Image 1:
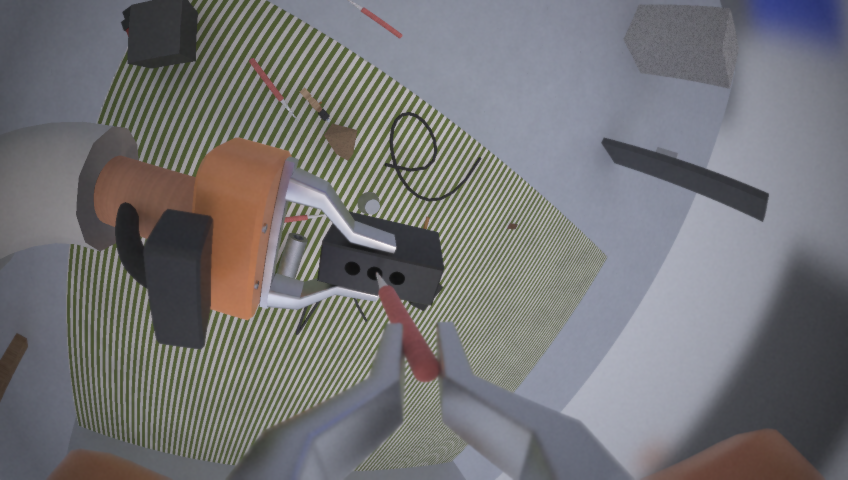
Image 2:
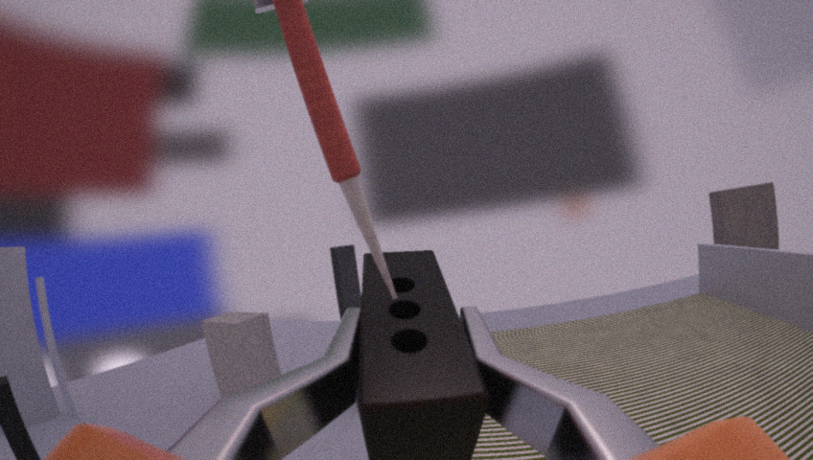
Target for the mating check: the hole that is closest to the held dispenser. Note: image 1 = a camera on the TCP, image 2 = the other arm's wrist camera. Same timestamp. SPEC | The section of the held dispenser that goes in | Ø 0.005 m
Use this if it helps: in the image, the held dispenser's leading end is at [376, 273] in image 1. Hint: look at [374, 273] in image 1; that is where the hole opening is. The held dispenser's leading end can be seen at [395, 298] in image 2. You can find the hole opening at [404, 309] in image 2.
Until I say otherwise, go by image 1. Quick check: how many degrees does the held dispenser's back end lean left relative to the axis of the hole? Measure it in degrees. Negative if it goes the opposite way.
-10

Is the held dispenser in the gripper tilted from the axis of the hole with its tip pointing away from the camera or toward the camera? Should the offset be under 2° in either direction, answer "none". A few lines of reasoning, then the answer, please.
Tip at [376, 273]
50 mm back along its center line: [393, 306]
If it were straight, that would be at [365, 336]
The difference has a component of 29.8 px toward the camera
At about 1.92 px/mm, that's 29.8 / 1.92 = 15.5 mm
Its back end leans asin(15.5 / 50) = 18° that way, so its tip points away from the camera
Final answer: away

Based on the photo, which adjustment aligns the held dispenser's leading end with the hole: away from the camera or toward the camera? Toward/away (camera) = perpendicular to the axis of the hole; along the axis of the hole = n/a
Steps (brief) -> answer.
Image 1: tip at [376, 273], hole at [374, 273]
Image 2: tip at [395, 298], hole at [404, 309]
Let g be the gap along the axis, d the offset away from image 1's camera, and s the offset to the right in image 1
s ≈ 1.1 mm
In image 1 it looks -0.4 mm out along the axis: 0.53 g + 0.85 d = -0.4
In image 2 it looks 3.0 mm out along the axis: 0.8 g + 0.06 d + 0.6 s = 3.0
Solving: g = 3.1 mm, d = -2.4 mm
Final answer: away

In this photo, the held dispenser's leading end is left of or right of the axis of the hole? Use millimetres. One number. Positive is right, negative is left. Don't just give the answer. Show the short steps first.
Tip at [376, 273], hole at [374, 273]
Gap along the axis ≈ 3.1 mm
Pushed straight in, it lands at [377, 270]
Its miss has a component of 2.0 px right
Scale that way ≈ 1.85 px/mm
Offset = 2.0 / 1.85 = 1.1 mm
Final answer: 1.1
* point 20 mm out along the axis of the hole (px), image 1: [370, 294]
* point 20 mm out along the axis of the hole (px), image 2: [403, 241]
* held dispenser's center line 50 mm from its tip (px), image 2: [324, 113]
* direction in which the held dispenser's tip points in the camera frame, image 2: [0.33, 0.92, 0.22]
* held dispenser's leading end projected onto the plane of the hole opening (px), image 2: [395, 307]
